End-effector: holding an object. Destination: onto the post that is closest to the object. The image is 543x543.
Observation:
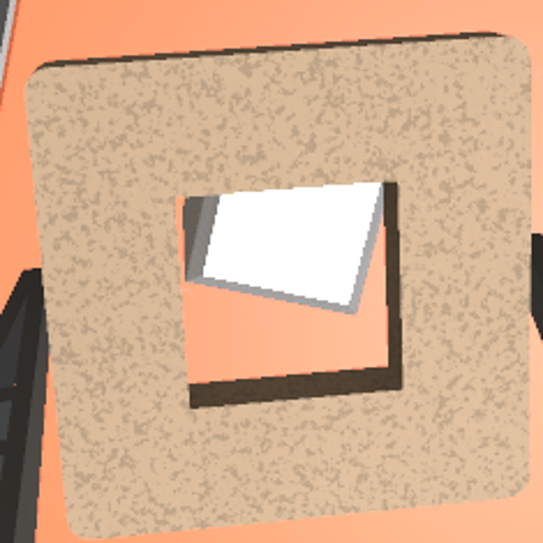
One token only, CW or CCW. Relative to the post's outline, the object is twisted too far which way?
CCW
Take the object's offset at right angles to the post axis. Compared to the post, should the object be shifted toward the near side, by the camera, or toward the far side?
Toward the near side, 6.2 mm.
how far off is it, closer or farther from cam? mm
farther, 6.2 mm
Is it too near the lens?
No
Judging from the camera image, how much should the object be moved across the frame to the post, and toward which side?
4.0 mm toward the right
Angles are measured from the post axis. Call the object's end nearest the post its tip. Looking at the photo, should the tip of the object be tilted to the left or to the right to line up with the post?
To the right.
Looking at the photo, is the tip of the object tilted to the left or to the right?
To the left.
